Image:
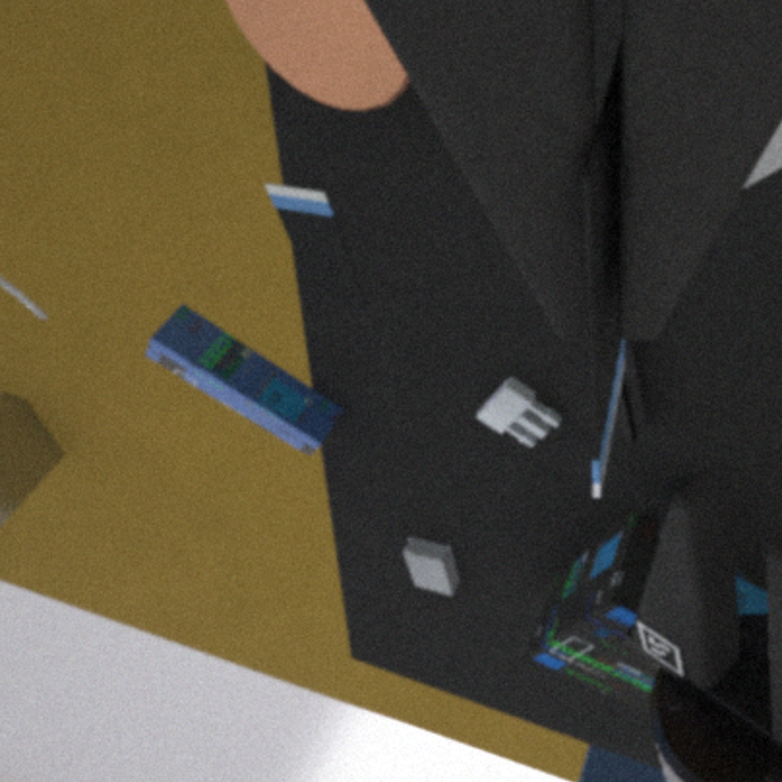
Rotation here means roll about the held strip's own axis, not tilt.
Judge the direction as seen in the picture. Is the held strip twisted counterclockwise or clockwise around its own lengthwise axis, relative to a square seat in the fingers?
clockwise

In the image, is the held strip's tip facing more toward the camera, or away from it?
away

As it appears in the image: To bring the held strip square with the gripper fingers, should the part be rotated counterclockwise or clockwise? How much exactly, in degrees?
counterclockwise, 9°

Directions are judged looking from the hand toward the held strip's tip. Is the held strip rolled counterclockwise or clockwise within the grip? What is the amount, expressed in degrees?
clockwise, 9°
